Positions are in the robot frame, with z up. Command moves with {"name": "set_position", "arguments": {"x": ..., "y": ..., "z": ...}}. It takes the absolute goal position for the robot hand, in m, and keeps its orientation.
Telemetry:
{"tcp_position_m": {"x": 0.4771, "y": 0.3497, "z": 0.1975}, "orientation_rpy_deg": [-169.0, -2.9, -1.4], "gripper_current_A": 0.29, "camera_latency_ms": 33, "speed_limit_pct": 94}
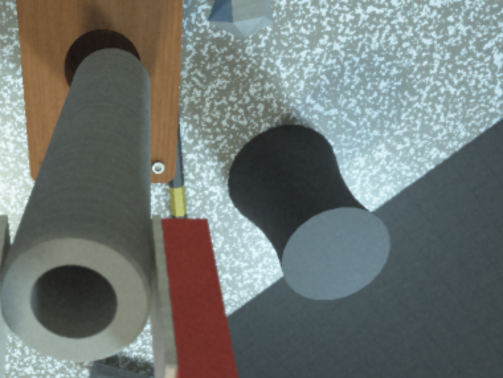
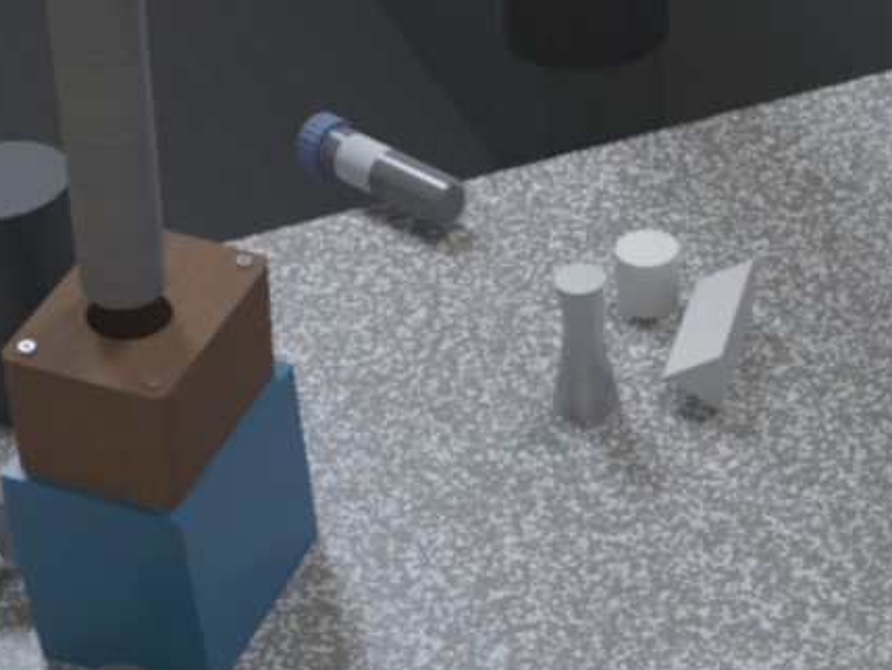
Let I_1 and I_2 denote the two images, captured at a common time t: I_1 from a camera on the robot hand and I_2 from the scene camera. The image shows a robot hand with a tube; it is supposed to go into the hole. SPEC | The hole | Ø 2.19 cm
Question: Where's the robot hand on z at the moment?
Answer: 0.1975 m
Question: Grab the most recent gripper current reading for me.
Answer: 0.29 A
